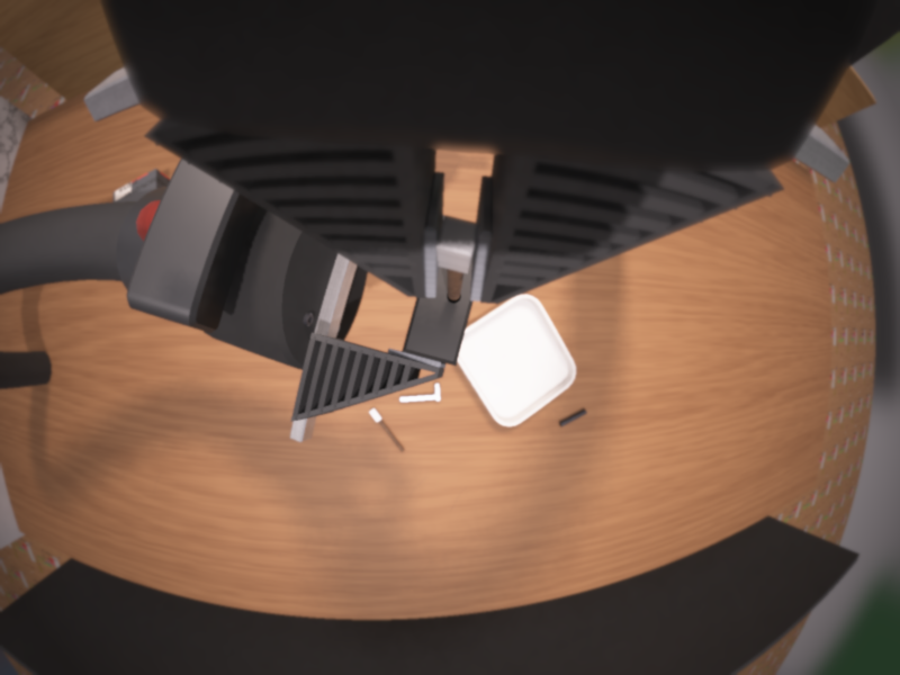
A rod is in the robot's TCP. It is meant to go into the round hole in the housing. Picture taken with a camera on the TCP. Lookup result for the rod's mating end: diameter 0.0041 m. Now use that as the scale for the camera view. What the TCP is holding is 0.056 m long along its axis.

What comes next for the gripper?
It's lined up and straight, so push it straight in.
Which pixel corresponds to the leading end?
(454, 293)
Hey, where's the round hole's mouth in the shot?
(453, 296)
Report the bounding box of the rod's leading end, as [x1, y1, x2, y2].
[447, 287, 460, 300]
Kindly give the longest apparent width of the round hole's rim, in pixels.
14 px
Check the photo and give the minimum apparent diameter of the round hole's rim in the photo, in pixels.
13 px
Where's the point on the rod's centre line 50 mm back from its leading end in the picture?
(457, 245)
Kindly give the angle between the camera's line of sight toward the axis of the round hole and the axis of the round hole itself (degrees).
10 degrees
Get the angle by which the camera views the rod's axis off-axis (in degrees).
10 degrees
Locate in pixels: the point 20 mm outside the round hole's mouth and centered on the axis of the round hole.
(455, 283)
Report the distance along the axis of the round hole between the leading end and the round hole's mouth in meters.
Hard to tell when looking along the axis: probably 0.0000 to 0.0060 m. A look from the side would settle it.
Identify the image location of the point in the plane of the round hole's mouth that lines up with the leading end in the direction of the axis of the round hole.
(453, 296)
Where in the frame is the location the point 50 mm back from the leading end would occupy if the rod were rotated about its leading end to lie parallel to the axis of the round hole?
(458, 244)
